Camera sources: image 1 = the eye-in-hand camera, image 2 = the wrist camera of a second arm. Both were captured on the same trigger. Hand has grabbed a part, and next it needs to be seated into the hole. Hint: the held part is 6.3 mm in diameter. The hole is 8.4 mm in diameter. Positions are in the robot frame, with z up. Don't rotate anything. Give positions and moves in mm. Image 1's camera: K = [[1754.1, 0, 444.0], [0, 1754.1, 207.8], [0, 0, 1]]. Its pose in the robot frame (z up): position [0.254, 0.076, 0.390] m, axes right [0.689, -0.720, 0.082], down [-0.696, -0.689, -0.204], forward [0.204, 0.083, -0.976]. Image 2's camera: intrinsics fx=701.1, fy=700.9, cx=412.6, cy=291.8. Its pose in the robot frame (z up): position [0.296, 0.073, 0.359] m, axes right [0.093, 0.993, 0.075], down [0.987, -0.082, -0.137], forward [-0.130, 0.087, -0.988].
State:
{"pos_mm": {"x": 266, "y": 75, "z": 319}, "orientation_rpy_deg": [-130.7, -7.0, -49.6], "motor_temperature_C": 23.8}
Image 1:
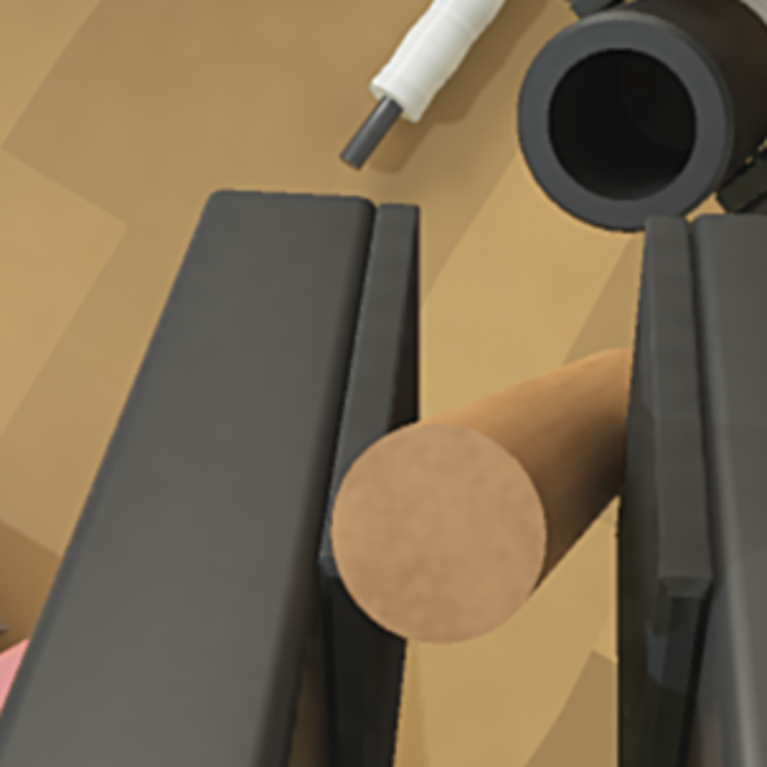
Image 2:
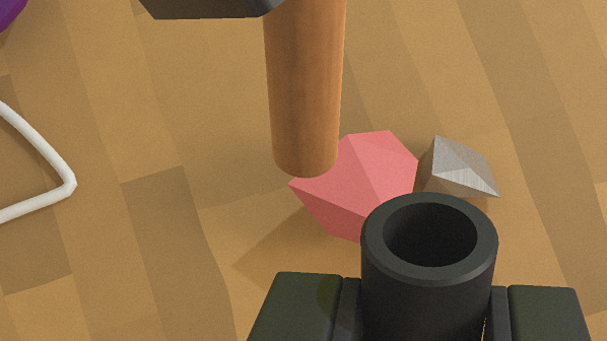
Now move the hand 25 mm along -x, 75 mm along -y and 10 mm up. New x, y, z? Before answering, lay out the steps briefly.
Now at {"x": 266, "y": 75, "z": 319}
Move by {"x": -25, "y": -75, "z": 10}
x: 266 - 25 = 241
y: 75 - 75 = 0
z: 319 + 10 = 329
Final answer: {"x": 241, "y": 0, "z": 329}

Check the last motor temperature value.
23.8 C

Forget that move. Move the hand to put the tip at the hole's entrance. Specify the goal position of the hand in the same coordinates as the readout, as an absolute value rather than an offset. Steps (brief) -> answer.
Now at {"x": 266, "y": 75, "z": 319}
Move by {"x": 10, "y": 11, "z": 5}
x: 266 + 10 = 276
y: 75 + 11 = 86
z: 319 + 5 = 324
Final answer: {"x": 276, "y": 86, "z": 324}
